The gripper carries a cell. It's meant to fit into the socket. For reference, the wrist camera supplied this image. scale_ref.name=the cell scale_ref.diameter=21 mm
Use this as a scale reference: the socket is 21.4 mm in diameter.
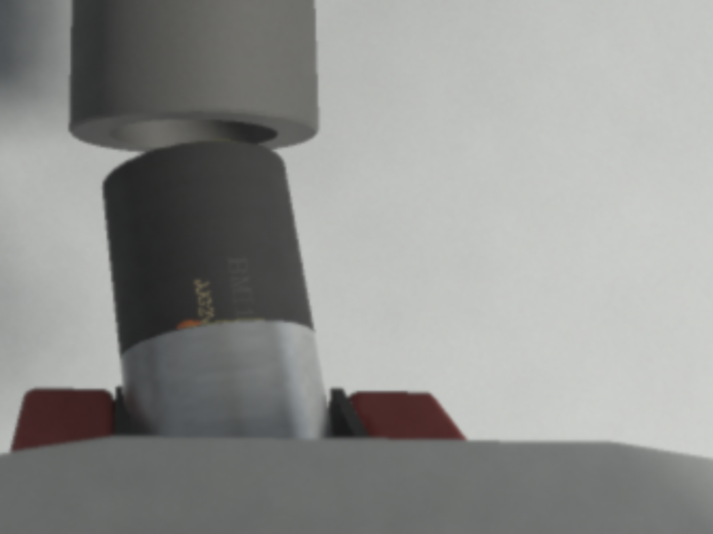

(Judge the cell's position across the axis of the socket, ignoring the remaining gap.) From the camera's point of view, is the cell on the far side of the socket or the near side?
The near side
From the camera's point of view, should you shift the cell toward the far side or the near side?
The far side
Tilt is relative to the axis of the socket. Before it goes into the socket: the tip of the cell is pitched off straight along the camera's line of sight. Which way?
Away from the lens
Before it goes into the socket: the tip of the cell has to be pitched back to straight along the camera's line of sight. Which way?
Toward the lens
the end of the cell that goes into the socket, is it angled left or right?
left
